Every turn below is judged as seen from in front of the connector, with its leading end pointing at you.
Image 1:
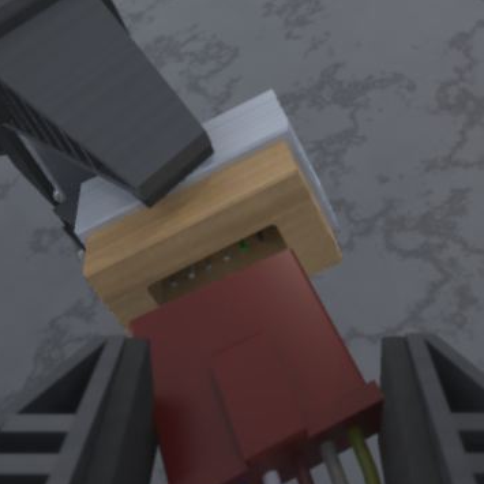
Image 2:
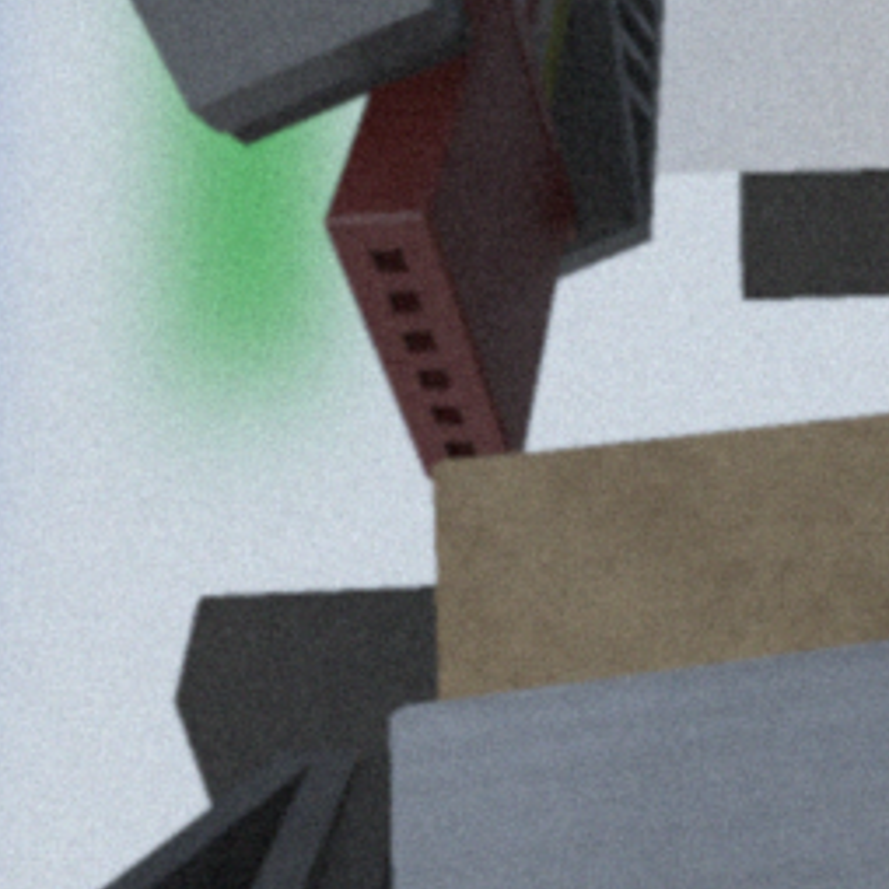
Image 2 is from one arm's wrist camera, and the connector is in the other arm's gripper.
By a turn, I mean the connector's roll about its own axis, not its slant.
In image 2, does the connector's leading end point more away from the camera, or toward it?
toward
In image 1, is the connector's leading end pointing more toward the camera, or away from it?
away
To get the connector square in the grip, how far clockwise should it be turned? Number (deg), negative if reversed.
-8.8
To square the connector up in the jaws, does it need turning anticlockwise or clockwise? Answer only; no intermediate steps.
anticlockwise
